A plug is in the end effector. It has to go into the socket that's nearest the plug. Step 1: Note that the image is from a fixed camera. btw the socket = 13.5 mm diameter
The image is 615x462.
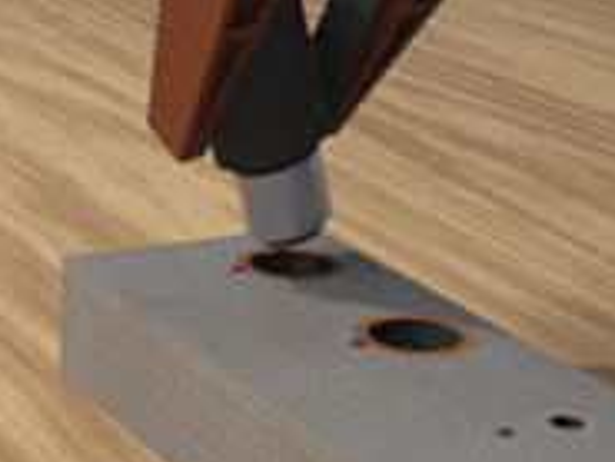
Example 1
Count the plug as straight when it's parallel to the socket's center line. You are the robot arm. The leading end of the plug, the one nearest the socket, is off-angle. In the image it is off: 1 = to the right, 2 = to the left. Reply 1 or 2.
1

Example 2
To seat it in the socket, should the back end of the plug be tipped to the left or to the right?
right

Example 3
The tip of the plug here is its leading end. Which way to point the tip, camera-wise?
Toward the camera.

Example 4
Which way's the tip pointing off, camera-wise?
Away from the camera.

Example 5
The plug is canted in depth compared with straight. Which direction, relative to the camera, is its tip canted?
Away from the camera
